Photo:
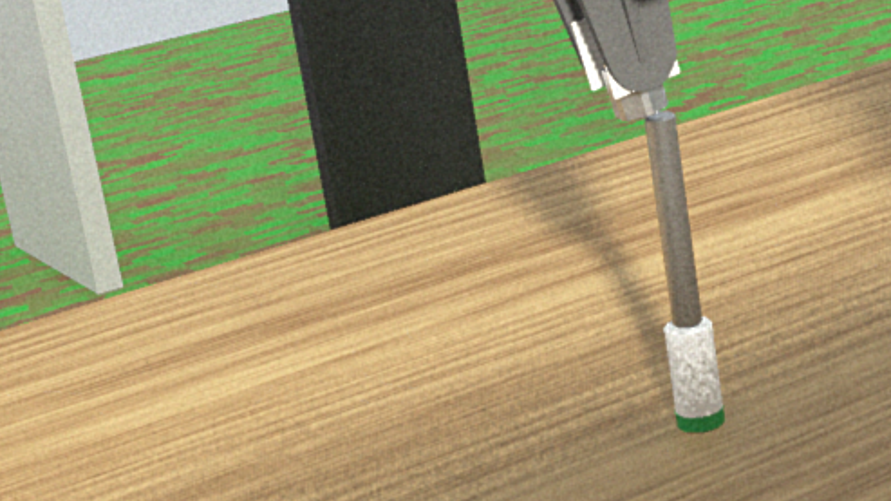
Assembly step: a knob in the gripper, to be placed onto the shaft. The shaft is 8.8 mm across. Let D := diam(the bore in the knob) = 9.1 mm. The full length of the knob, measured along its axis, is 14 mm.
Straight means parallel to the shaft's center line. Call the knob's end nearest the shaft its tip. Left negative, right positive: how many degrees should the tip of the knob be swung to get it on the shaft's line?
-9°
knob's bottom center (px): [642, 110]
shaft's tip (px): [659, 114]
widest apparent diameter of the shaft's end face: 26 px
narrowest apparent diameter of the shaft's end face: 7 px
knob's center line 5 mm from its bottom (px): [637, 94]
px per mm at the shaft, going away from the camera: 0.9
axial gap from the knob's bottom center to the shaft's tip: 0.002 m
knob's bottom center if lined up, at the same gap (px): [658, 106]
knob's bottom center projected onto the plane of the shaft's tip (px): [643, 118]
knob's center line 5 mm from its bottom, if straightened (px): [639, 93]
